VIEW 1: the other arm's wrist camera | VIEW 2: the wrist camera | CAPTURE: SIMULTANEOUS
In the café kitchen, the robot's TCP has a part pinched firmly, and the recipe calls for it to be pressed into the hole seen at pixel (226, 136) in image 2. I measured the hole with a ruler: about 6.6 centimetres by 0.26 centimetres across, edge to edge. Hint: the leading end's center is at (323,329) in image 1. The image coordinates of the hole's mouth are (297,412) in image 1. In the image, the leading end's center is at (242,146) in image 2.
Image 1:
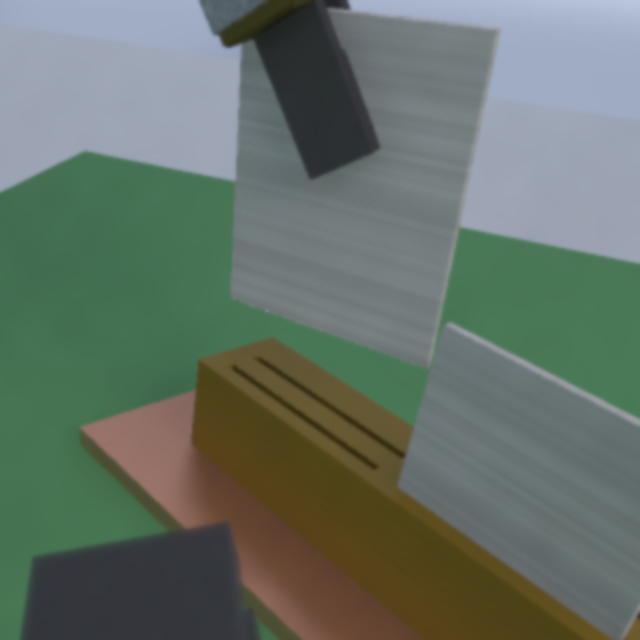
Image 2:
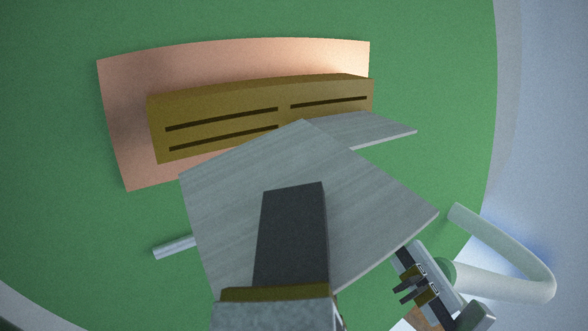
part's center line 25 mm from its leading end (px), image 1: (333,246)
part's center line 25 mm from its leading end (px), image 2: (263,171)
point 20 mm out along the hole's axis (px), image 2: (237,148)
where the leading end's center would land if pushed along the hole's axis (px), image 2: (226,130)
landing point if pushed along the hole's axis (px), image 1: (308,409)

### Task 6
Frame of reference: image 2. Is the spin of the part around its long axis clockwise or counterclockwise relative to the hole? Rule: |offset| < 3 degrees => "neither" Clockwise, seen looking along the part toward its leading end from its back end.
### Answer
counterclockwise

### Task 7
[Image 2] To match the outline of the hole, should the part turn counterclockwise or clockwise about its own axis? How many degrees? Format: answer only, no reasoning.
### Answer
13.6 degrees clockwise

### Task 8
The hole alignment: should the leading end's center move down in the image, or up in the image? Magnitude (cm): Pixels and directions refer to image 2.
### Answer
0.4 cm down

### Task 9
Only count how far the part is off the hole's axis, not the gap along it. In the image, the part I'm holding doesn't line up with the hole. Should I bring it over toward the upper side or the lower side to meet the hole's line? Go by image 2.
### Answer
lower

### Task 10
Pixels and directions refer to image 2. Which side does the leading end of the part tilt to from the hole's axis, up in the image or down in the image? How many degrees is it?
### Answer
3.6 degrees up

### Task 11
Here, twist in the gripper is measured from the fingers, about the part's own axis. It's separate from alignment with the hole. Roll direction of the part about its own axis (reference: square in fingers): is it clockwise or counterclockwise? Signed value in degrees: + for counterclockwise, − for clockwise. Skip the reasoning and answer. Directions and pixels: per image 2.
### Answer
-6.0

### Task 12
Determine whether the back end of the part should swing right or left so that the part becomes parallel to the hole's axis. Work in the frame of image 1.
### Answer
right

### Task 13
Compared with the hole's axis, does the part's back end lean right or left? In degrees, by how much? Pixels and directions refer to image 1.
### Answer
3.7 degrees left

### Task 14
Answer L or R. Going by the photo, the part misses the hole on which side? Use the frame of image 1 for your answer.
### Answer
R
